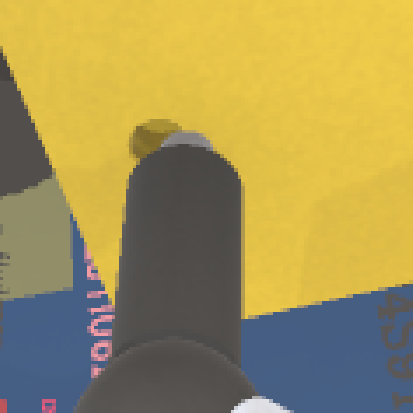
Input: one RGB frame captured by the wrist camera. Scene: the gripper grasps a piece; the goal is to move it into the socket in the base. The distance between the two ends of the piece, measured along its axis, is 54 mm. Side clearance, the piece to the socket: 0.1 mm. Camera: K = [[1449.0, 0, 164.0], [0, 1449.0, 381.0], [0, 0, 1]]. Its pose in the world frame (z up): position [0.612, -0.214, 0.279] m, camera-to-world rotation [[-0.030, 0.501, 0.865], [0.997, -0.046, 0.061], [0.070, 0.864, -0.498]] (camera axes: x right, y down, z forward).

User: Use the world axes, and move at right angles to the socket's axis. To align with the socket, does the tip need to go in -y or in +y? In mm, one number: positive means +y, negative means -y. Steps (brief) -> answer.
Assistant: Move right ≈ -2.2 mm, along [-0.02, 1.00, 0.09]
Move away from the camera ≈ 0.5 mm, along [0.96, 0.00, 0.28]
y: -2.2 × 1.0 + 0.5 × 0.0 = -2.2 mm
Final answer: -2.2
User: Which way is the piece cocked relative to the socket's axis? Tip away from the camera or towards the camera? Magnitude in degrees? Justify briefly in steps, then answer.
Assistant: If it were straight, the piece would be seen about 35° from end-on
It's seen about 35° from end-on
Its rear end leans 35 - 35 = 0°
Final answer: 0°
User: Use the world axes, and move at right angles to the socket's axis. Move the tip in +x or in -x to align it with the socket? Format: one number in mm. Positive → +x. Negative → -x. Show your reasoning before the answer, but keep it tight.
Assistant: Move right ≈ -2.2 mm, along [-0.02, 1.00, 0.09]
Move away from the camera ≈ 0.5 mm, along [0.96, 0.00, 0.28]
x: -2.2 × -0.02 + 0.5 × 0.96 = 0.5 mm
Final answer: +0.5
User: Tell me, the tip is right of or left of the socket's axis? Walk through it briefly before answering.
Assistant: Tip at [187, 152], socket at [160, 145]
Gap along the axis ≈ 1.7 mm
Pushed straight in, it lands at [187, 140]
Its miss has a component of 27.4 px right
Scale that way ≈ 12.42 px/mm
Offset = 27.4 / 12.42 = 2.2 mm
Final answer: right
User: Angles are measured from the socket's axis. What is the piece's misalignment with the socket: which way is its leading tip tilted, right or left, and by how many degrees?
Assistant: Right, 2 degrees
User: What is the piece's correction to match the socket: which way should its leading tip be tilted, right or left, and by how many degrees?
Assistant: Left, 2 degrees
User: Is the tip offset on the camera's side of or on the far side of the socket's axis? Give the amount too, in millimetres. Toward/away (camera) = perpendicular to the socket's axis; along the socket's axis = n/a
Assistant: 0.5 mm to the camera's side
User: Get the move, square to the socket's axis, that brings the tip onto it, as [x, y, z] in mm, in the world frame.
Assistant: [0.5, -2.2, -0.1]
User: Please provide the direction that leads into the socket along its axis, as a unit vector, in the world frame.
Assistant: [0.28, 0.09, -0.96]
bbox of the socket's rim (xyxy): [131, 120, 188, 169]
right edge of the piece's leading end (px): [215, 153]
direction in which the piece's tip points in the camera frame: [0.04, -0.69, 0.72]
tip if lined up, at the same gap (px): [159, 157]
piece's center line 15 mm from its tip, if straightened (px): [186, 272]
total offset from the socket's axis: 2.3 mm
